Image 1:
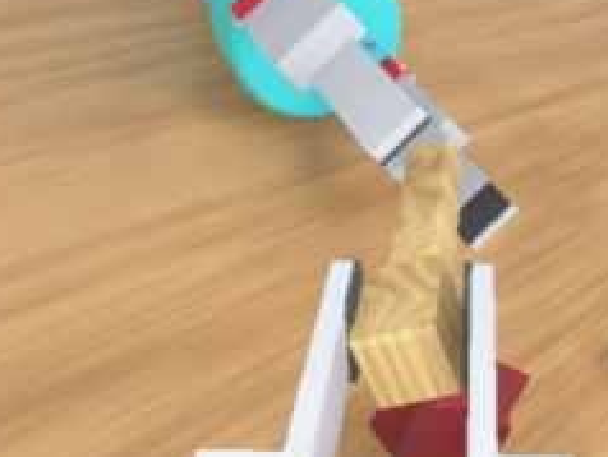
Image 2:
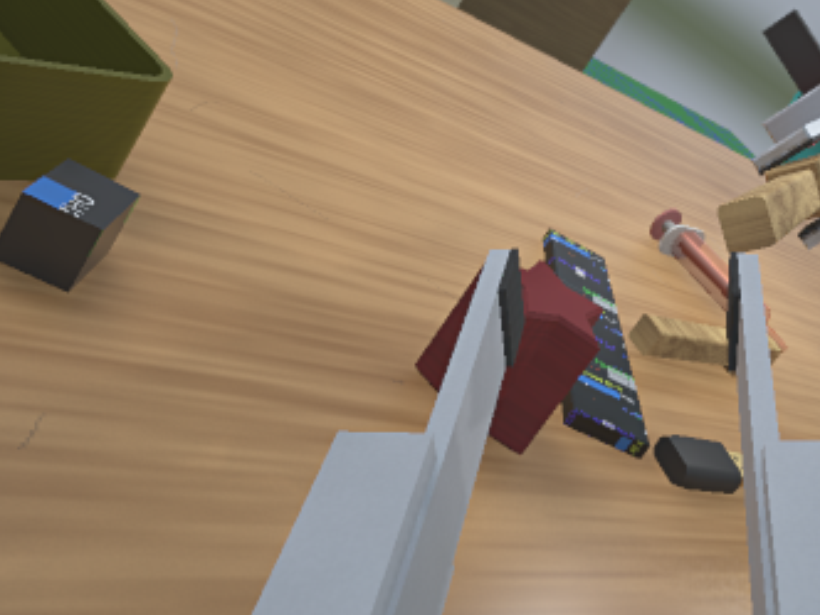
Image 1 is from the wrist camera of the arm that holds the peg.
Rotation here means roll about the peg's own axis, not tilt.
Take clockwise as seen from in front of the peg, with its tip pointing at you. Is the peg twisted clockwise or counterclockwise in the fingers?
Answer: Clockwise

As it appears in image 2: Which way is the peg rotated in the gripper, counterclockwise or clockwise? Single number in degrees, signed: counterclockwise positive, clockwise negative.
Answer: -17

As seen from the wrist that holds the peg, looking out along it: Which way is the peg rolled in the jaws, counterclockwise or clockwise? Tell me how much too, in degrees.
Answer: 17° counterclockwise

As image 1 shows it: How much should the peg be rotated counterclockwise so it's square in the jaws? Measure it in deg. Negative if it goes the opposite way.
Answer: -17
